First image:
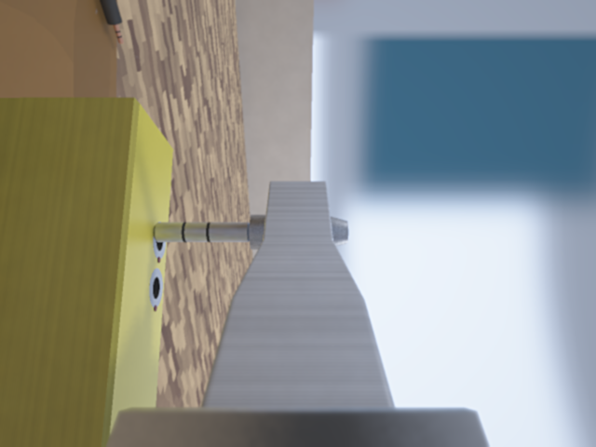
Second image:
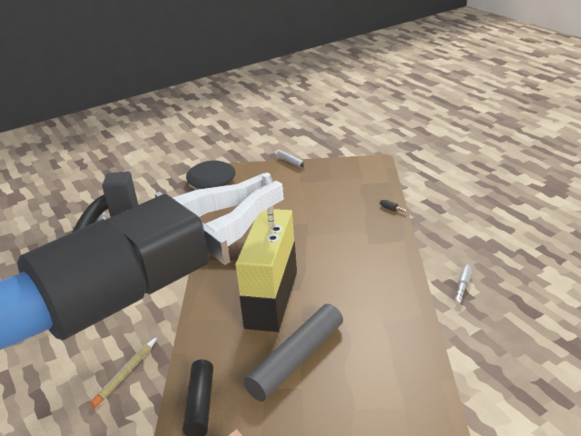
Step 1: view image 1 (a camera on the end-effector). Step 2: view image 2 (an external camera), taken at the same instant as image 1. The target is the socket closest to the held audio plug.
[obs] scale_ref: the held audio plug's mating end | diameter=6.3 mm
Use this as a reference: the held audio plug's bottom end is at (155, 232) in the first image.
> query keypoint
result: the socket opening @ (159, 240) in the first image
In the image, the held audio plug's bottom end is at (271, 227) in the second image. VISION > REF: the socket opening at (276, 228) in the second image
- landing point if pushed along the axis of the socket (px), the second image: (271, 227)
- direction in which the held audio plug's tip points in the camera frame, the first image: [-1.00, 0.00, 0.00]
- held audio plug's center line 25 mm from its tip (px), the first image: (235, 232)
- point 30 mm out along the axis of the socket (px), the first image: (252, 239)
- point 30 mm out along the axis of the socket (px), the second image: (274, 203)
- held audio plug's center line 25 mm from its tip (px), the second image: (269, 206)
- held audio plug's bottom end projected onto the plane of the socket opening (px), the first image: (154, 232)
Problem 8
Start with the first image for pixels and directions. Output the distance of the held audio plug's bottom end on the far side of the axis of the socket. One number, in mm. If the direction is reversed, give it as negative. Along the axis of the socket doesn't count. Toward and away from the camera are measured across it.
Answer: -4.5
